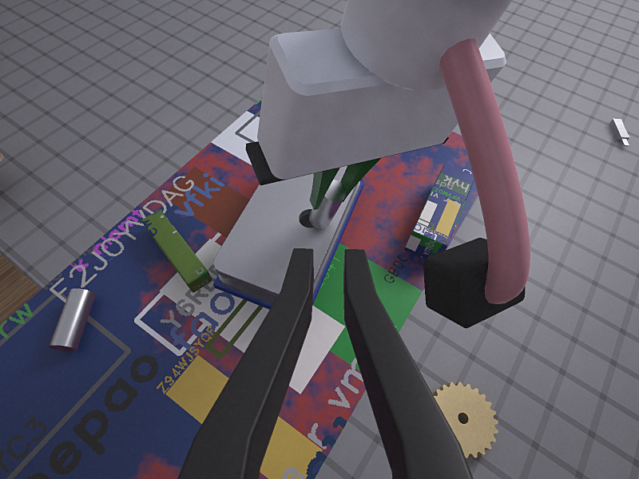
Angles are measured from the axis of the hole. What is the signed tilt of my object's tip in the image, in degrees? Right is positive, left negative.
-12°
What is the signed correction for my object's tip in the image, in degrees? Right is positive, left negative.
12°
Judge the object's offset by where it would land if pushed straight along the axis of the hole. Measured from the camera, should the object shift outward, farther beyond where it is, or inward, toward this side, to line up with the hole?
Outward
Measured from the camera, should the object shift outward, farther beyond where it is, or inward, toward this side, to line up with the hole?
Outward
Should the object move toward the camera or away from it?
away
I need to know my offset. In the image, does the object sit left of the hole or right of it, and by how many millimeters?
Right of it, 8 mm
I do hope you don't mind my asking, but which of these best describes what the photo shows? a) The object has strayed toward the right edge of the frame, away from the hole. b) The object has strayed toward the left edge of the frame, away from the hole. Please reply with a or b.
a
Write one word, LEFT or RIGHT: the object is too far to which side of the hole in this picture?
RIGHT
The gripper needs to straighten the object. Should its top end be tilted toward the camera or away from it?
away
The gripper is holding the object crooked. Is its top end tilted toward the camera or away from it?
toward
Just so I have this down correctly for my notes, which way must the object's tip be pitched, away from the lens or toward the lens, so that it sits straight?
Toward
